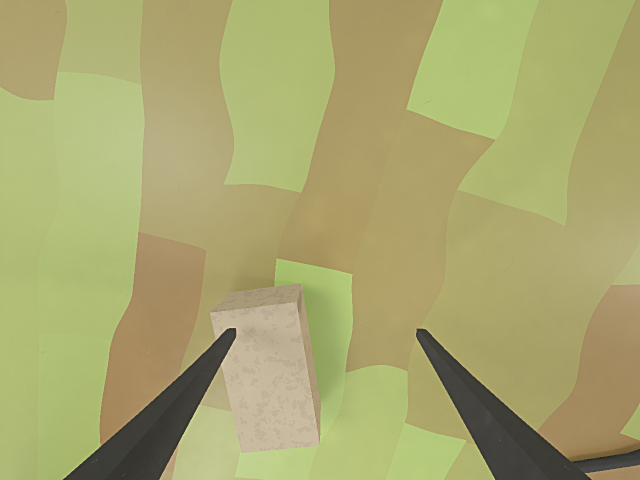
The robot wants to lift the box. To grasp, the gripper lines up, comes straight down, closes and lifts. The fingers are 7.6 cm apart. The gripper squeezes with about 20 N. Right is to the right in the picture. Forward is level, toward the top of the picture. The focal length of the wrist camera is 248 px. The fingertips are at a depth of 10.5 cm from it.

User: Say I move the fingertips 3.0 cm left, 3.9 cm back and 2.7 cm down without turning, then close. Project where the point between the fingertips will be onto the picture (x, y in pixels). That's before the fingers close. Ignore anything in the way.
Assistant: (271, 370)

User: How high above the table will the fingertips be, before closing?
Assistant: 0.3 cm

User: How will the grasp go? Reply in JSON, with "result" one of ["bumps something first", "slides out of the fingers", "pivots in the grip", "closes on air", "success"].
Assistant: {"result": "success"}

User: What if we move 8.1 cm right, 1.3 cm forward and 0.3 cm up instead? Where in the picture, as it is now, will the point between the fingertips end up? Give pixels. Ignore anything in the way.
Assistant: (532, 307)

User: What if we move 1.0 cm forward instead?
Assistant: (325, 310)
